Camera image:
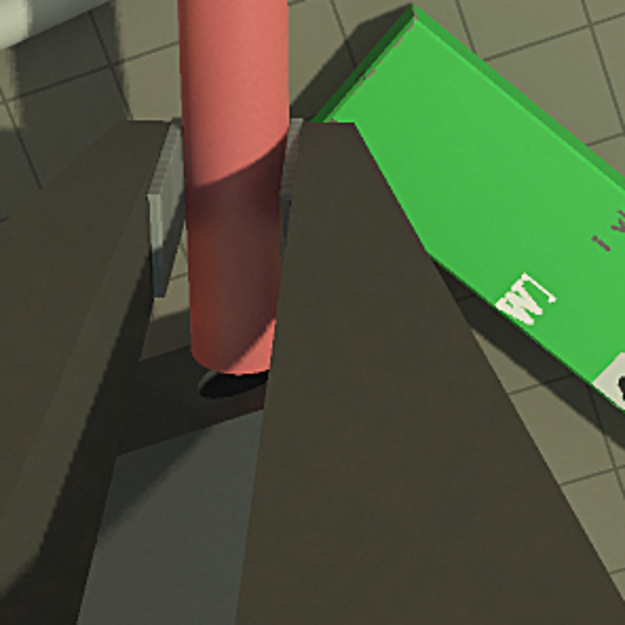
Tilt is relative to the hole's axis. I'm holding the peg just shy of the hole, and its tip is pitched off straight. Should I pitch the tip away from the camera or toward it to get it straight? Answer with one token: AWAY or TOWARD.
TOWARD
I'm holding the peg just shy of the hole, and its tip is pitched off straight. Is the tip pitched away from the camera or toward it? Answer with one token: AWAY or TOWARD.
AWAY
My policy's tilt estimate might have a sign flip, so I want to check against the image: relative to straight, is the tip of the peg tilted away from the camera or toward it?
The tip is tilted away from the camera.
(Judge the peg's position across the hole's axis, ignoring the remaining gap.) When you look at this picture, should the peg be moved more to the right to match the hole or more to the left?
left
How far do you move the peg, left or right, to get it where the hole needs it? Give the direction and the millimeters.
0.8 mm left
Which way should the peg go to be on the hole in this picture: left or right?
left
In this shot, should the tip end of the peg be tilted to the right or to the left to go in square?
It should be tilted to the right.
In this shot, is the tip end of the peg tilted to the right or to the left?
It's tilted to the left.
